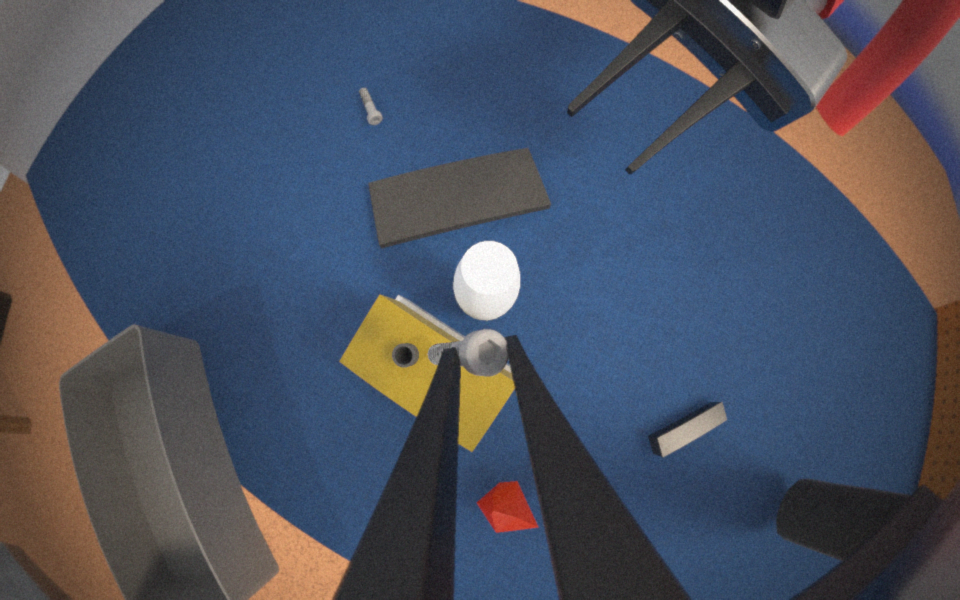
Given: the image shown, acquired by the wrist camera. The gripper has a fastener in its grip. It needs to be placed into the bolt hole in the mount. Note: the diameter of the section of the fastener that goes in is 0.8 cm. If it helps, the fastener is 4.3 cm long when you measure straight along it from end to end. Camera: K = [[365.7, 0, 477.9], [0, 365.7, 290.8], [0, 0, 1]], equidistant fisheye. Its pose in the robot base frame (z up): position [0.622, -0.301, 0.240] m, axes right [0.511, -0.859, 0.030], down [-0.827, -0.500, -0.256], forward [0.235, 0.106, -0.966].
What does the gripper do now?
Tilt the fastener's rear end 28° to the left and 3° toward the bottom of the picture, pivoting on its tip. Shift the fastener 22.3 mm to the left and 2.8 mm toward the bottom of the picture. Then slide it straight in.

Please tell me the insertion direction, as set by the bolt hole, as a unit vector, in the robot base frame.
[0.16, -0.01, -0.99]

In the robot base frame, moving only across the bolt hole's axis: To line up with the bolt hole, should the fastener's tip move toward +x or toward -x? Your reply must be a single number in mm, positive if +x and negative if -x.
-13.5

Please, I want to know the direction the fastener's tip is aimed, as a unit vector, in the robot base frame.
[-0.14, 0.37, -0.92]

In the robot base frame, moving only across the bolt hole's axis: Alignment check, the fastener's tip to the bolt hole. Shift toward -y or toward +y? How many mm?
+y, 17.8 mm
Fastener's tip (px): (437, 354)
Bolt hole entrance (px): (403, 355)
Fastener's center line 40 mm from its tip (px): (484, 353)
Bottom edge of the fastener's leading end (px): (437, 364)
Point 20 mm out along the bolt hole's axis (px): (391, 358)
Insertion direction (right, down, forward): [0.06, 0.12, 0.99]
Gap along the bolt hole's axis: 35.0 mm
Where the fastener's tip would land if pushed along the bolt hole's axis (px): (450, 350)
